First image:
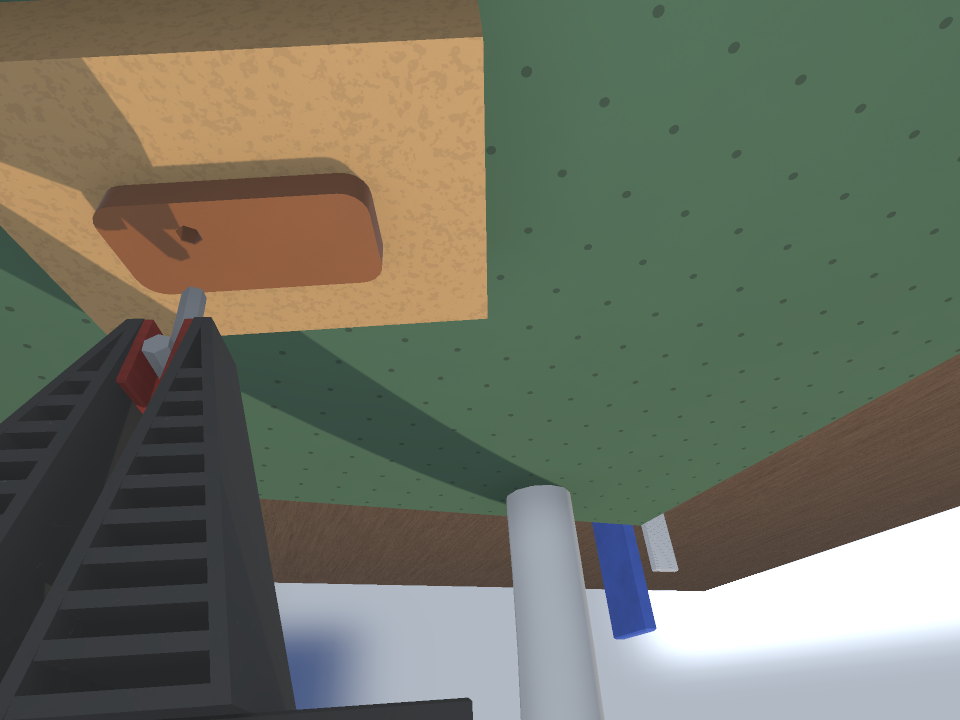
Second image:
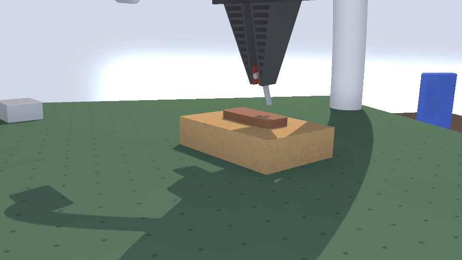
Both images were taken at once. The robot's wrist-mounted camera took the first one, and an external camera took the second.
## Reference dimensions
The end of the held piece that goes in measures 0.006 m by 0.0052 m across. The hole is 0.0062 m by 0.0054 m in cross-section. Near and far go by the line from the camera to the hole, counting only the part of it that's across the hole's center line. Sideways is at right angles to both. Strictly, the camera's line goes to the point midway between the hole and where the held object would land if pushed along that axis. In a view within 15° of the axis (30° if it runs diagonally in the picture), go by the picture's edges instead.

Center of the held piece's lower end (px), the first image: (194, 294)
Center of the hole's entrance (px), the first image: (188, 235)
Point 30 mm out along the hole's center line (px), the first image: (155, 325)
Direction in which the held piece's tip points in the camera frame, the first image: [-0.24, -0.70, 0.68]
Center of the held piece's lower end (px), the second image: (269, 105)
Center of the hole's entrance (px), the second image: (259, 115)
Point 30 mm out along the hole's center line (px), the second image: (260, 85)
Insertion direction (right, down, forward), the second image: [-0.02, 0.98, 0.22]
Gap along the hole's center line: 1.0 cm
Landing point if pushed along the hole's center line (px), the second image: (268, 114)
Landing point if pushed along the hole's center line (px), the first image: (203, 268)

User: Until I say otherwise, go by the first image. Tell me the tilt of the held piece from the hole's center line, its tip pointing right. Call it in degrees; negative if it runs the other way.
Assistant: -3

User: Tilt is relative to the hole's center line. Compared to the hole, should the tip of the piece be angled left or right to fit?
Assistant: Right.

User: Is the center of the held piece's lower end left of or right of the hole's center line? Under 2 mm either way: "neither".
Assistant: Right

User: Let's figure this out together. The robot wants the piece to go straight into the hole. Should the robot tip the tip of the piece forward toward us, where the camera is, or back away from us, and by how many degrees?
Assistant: Forward toward us, 13 degrees.

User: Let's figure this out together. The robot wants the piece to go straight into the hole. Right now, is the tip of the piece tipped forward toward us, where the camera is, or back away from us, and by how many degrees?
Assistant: Back away from us, 13 degrees.

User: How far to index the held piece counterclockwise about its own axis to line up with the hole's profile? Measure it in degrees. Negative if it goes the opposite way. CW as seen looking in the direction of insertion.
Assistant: 3

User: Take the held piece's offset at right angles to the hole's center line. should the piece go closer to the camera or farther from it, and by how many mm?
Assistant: closer to the camera, 10 mm

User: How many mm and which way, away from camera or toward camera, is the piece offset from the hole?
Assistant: 10 mm away from the camera.
